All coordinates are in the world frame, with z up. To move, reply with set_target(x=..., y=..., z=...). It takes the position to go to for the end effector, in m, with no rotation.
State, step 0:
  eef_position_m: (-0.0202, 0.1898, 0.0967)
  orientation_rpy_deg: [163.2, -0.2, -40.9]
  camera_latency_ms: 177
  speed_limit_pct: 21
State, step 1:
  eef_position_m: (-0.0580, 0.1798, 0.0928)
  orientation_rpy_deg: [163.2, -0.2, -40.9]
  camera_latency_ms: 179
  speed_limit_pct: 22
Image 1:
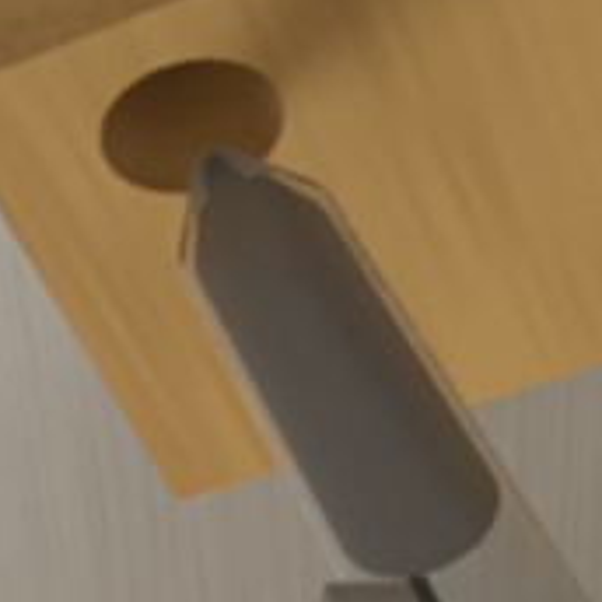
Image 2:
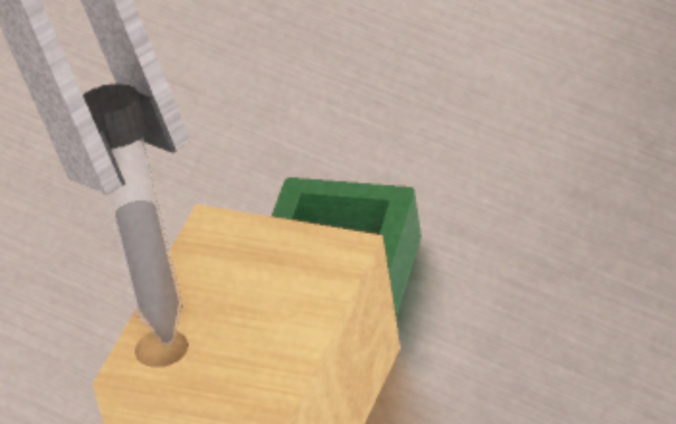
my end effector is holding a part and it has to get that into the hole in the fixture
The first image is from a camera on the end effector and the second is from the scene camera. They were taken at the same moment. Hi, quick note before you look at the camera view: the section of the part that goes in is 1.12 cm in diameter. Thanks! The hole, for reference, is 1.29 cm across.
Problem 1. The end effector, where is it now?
(-0.0580, 0.1798, 0.0928)

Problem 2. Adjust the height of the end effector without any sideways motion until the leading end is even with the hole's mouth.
set_target(x=-0.0580, y=0.1798, z=0.0909)

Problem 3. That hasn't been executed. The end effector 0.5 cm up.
set_target(x=-0.0580, y=0.1798, z=0.0978)
